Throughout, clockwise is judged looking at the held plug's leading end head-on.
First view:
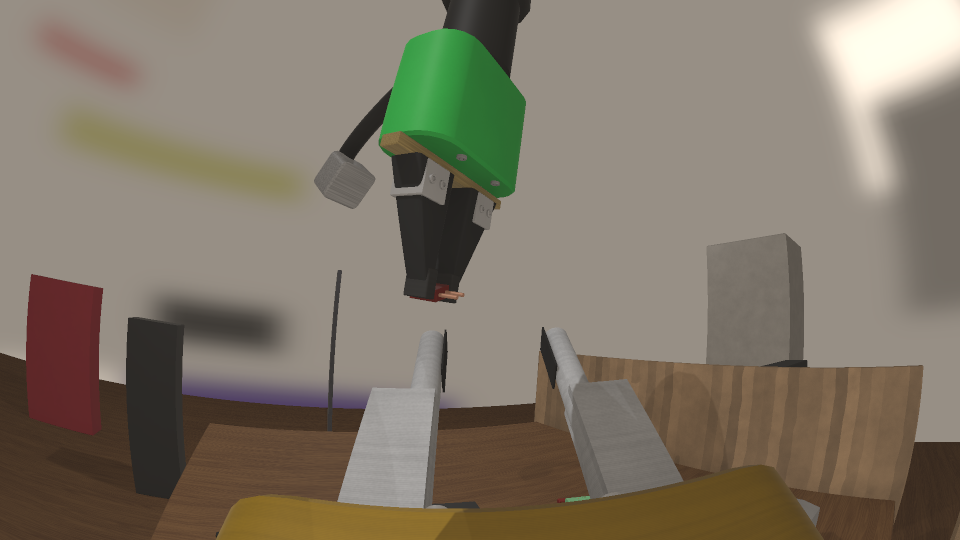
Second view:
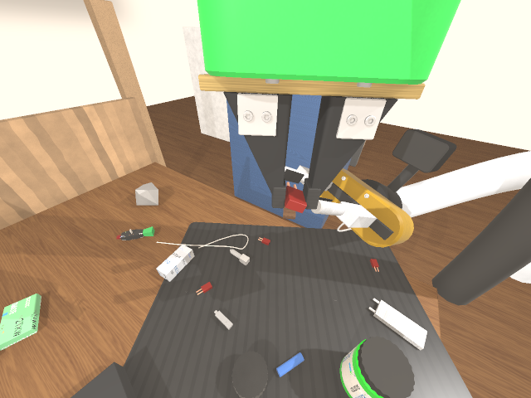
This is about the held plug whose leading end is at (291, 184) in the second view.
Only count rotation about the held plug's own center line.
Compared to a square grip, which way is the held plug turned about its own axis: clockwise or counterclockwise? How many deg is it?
counterclockwise, 20 degrees
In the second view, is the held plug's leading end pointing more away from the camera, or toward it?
away
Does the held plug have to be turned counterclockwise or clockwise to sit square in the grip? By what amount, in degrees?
clockwise, 20 degrees
